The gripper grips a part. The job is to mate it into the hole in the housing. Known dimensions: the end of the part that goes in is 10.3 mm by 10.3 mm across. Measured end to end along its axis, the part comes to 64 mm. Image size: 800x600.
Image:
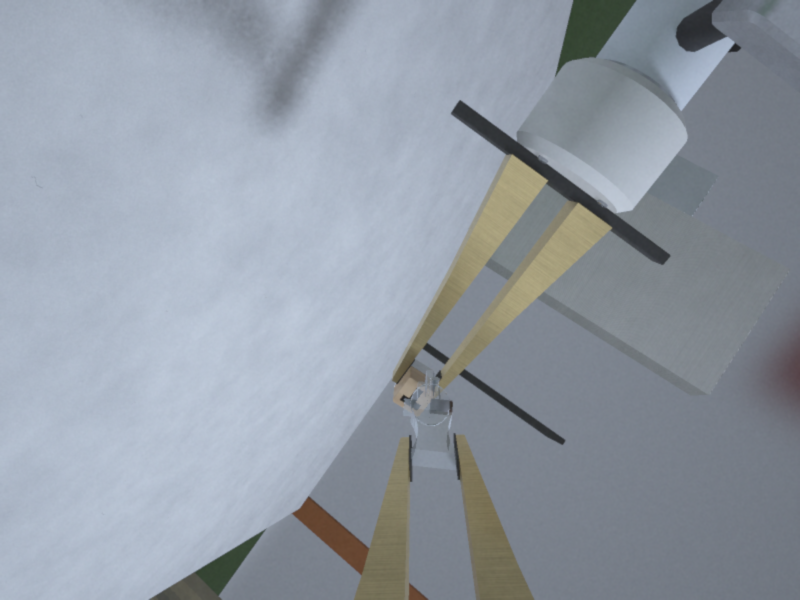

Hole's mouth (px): (414, 397)
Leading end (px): (428, 379)
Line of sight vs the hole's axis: 28 degrees
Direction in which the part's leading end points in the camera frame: [0.03, -0.29, 0.96]
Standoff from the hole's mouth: 1 mm
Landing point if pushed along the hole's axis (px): (428, 378)
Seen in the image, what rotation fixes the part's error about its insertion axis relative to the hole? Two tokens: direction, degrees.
clockwise 28
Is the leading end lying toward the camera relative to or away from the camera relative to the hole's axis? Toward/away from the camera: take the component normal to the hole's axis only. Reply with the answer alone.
Toward
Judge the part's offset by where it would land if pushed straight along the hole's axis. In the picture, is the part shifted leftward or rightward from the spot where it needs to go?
It's shifted rightward.
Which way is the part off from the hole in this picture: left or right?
right
